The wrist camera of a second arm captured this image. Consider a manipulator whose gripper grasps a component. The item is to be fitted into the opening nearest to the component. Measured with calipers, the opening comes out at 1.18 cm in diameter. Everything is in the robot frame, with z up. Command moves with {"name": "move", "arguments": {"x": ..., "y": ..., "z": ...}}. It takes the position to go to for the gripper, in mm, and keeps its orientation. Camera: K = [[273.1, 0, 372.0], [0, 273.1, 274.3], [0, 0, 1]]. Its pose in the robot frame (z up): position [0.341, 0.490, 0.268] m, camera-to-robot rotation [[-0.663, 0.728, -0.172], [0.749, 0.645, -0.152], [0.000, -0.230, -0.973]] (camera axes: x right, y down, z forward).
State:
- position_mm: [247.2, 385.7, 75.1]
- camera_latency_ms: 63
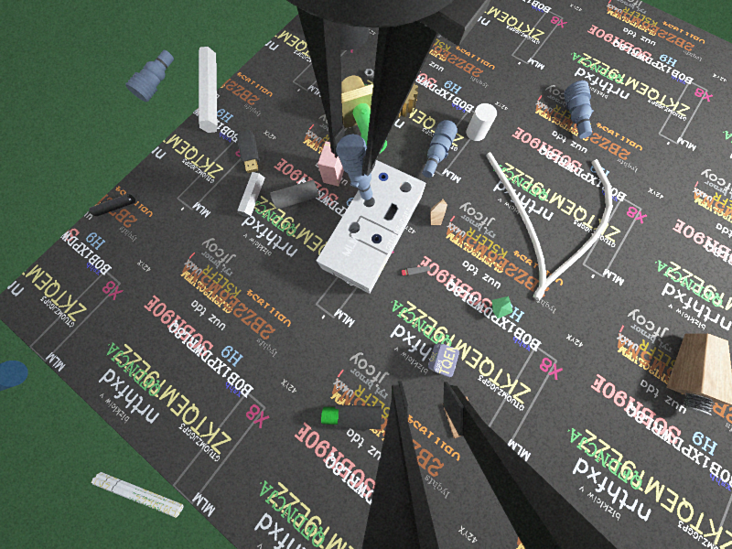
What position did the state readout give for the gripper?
[247.2, 385.7, 75.1]
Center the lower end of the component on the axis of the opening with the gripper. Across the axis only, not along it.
{"name": "move", "arguments": {"x": 249.5, "y": 390.3, "z": 75.1}}
